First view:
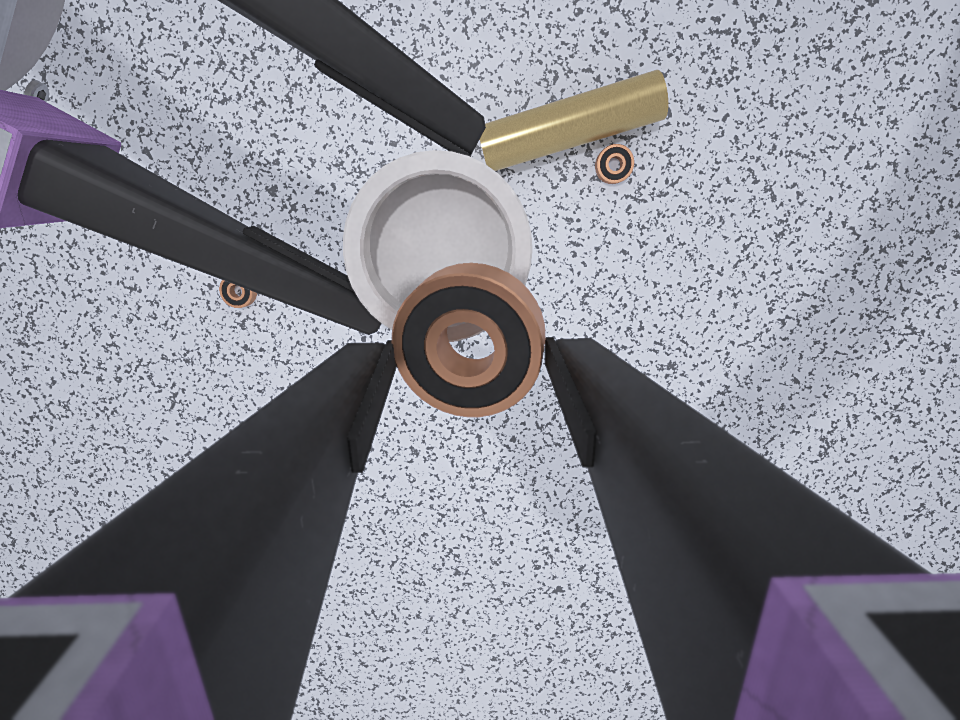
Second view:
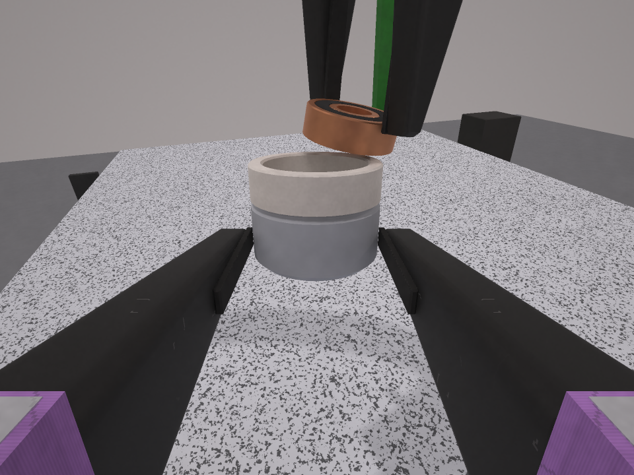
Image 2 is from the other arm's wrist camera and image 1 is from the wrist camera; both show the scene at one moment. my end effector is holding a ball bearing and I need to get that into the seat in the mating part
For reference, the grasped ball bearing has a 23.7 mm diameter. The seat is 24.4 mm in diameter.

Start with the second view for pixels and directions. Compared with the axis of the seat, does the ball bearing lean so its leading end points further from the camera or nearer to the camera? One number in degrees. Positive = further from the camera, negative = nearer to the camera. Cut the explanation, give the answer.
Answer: +8.2
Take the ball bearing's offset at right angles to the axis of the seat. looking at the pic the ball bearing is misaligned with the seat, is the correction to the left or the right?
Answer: to the left
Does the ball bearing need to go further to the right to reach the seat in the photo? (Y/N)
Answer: N
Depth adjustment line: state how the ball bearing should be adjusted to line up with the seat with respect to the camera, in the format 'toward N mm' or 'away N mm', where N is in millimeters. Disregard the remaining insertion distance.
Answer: toward 11.6 mm
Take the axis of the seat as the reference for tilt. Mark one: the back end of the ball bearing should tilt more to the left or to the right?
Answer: left
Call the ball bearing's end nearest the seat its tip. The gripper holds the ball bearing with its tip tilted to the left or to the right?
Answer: The tip is tilted to the left.
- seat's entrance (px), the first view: [438, 252]
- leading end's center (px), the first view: [473, 333]
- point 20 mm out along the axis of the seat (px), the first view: [434, 271]
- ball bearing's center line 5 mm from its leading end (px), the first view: [468, 344]
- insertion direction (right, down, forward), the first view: [-0.05, -0.32, 0.95]
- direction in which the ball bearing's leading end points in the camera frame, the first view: [0.17, -0.39, 0.90]
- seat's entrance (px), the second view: [315, 161]
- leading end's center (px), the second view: [347, 139]
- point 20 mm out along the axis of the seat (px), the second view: [315, 64]
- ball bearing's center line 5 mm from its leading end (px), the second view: [352, 119]
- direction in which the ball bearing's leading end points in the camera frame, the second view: [-0.17, 0.84, 0.51]
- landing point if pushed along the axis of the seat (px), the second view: [347, 153]
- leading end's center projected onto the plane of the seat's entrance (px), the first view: [472, 328]
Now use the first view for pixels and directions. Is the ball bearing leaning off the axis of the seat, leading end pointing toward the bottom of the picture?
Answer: no
